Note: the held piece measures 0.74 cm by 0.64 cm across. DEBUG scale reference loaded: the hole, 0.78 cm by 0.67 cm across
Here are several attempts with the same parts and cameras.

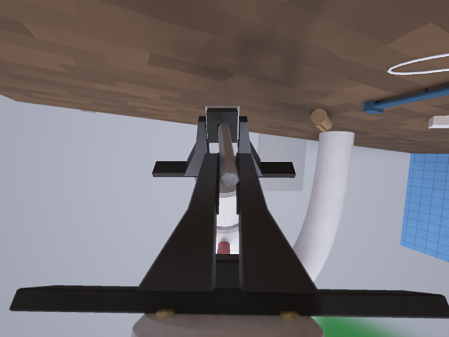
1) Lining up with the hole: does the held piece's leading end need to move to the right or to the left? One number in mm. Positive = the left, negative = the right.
1
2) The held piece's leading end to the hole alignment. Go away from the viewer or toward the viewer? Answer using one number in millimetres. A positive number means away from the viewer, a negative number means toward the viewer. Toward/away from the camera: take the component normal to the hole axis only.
2
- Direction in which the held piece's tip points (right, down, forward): [-0.05, -0.50, 0.87]

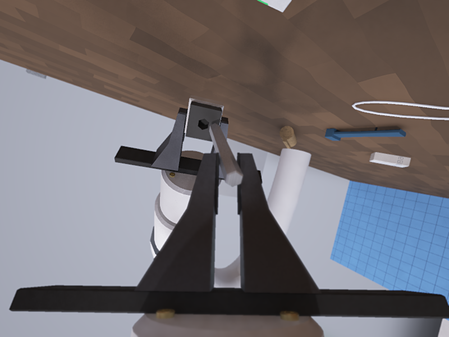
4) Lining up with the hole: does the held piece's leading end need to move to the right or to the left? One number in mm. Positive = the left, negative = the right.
7
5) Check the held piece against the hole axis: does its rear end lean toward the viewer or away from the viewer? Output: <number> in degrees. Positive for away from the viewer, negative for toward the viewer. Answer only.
-0.2
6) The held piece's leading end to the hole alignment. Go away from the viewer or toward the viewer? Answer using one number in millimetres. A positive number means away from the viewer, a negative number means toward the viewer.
-1
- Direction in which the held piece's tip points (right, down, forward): [-0.17, -0.49, 0.86]

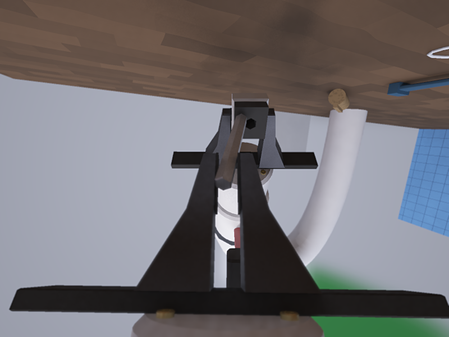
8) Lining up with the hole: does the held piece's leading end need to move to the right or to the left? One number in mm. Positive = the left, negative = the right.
-5
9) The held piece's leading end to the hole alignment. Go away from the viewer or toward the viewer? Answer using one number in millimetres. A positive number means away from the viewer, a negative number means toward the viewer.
5
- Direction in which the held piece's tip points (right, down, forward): [0.18, -0.61, 0.77]

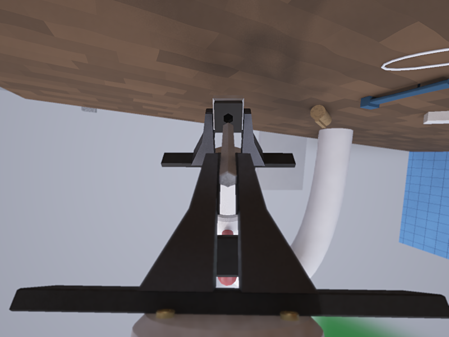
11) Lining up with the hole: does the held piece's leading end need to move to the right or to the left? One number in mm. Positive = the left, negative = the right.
0
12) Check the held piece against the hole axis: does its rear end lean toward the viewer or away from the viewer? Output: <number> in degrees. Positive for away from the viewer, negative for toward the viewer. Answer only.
0.0
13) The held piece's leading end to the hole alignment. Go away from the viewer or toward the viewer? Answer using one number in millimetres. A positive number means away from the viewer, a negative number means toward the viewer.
0
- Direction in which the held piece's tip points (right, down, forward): [0.02, -0.50, 0.87]
